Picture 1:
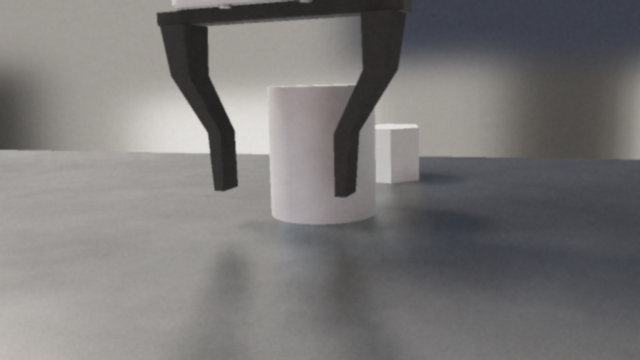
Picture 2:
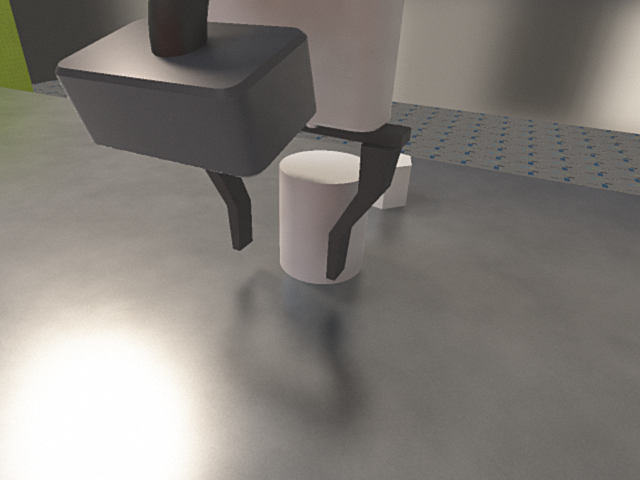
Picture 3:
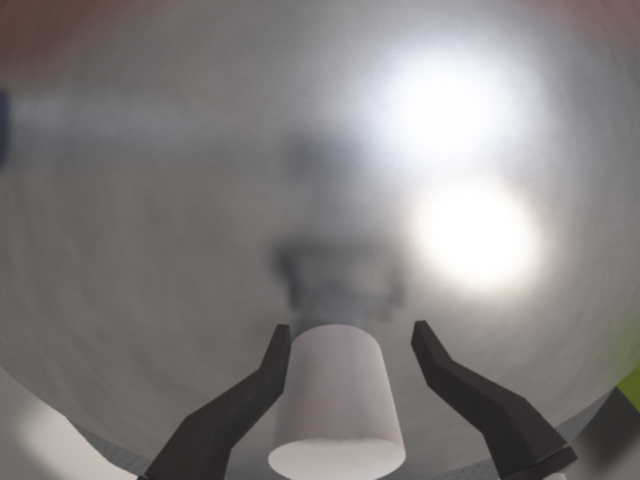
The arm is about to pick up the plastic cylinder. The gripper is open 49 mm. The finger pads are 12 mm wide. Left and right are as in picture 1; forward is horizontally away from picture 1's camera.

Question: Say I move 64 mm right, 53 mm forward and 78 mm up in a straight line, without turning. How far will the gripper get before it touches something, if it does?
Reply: About 25 mm
